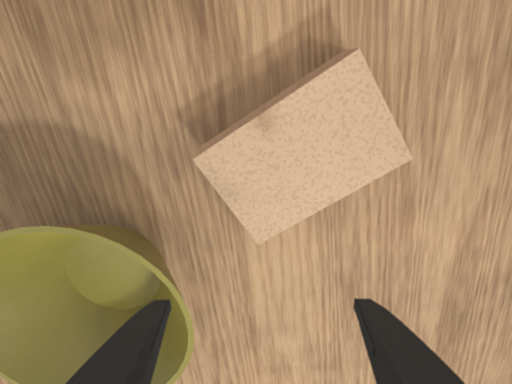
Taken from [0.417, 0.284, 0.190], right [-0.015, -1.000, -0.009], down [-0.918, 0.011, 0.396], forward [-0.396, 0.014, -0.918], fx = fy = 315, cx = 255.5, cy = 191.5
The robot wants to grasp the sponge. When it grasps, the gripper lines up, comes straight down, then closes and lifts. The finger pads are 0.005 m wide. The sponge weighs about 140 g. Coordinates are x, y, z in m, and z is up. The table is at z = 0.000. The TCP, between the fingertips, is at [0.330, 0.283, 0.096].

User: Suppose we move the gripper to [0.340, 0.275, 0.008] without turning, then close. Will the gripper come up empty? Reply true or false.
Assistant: true

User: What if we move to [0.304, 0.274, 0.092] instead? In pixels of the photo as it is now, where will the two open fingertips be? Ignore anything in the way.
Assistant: [202, 344] and [366, 343]

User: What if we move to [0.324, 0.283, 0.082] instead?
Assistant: [181, 291] and [342, 289]

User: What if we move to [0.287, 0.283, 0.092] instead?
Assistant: [185, 370] and [340, 370]

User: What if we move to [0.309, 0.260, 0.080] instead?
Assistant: [237, 314] and [390, 313]
